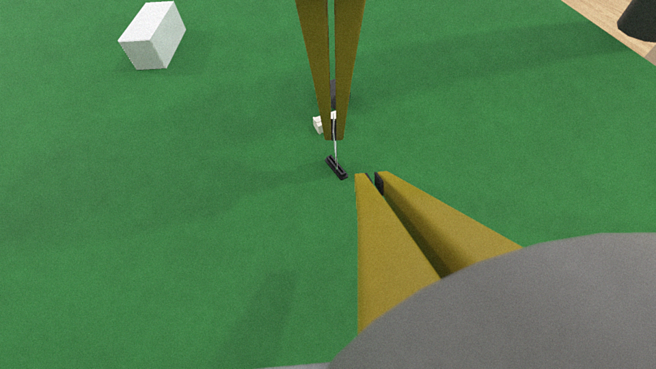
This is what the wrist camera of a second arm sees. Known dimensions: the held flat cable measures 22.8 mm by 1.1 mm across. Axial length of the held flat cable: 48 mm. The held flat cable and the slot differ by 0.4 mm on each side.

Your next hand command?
Tilt the held flat cable's upper end 2° right, pivoting on its tip. Roll it 33° counterclockwise, as seen from its upper end. Move the held flat cable 3 mm to the near side. Then guide it straight in.
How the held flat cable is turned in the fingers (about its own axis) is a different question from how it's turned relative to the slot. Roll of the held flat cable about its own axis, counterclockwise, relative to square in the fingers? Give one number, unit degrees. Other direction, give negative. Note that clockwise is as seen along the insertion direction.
0
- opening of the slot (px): (336, 164)
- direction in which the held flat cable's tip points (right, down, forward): [0.08, 0.56, 0.83]
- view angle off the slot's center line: 39°
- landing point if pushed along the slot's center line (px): (336, 161)
